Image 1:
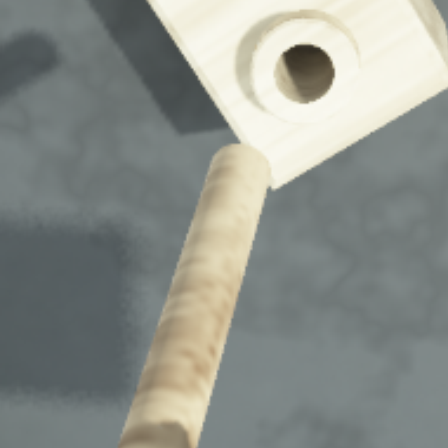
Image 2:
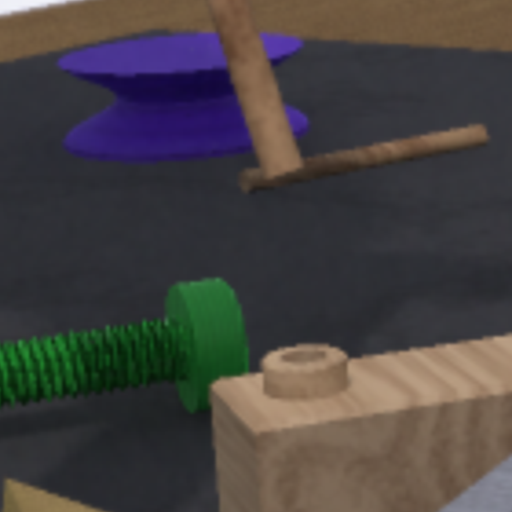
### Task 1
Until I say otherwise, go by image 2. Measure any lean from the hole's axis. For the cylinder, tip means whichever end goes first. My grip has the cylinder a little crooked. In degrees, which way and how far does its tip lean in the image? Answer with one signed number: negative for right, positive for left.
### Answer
-14°
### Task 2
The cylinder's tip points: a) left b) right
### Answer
b
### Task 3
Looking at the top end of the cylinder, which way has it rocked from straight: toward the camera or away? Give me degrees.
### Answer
Away from the camera, 10°
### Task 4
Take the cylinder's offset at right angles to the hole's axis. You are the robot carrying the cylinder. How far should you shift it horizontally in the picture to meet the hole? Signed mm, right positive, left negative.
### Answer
+0.9 mm
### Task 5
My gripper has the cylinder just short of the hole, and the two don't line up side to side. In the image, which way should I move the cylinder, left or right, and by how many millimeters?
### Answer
Right, 0.9 mm
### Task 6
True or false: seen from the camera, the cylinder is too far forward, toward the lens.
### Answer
False
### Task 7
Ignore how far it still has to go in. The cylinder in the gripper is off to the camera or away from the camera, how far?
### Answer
Away from the camera, 5.1 mm.
